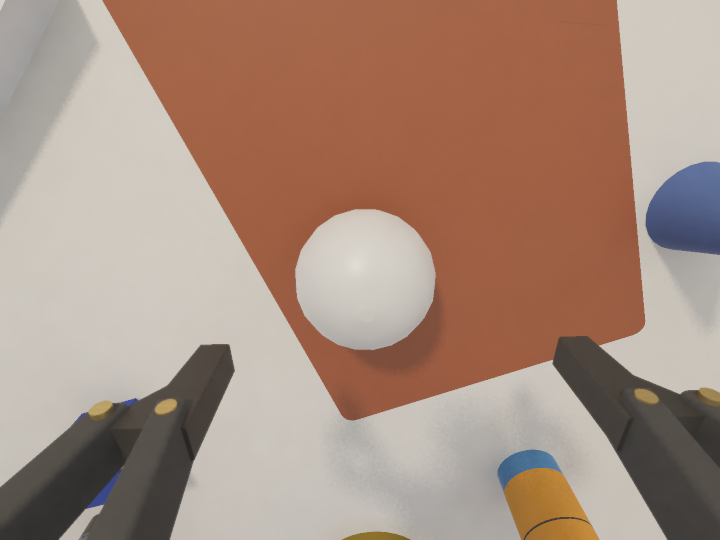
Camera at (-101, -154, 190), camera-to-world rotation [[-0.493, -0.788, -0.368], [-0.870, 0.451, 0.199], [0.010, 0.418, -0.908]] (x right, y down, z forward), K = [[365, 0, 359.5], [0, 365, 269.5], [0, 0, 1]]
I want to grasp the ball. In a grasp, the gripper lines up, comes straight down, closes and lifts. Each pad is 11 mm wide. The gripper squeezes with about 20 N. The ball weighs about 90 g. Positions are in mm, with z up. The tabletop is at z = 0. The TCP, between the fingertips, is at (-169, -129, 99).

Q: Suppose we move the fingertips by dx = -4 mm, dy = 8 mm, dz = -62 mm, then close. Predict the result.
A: It's held firmly, and lifts cleanly.

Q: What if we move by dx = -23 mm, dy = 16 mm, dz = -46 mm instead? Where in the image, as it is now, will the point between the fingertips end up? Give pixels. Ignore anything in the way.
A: (376, 339)

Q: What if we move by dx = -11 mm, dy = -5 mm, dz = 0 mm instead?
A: (425, 372)

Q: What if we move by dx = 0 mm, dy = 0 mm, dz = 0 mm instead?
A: (393, 353)
